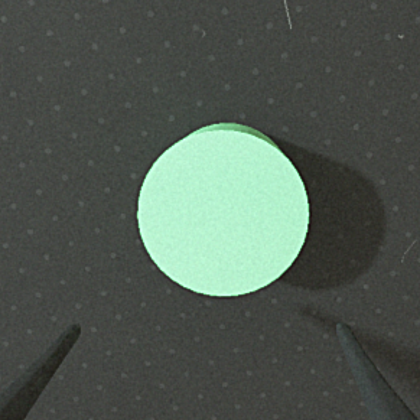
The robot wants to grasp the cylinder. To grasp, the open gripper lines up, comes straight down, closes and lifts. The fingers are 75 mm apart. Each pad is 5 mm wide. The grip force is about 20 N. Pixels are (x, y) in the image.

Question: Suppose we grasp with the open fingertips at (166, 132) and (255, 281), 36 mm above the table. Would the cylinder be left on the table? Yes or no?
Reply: No
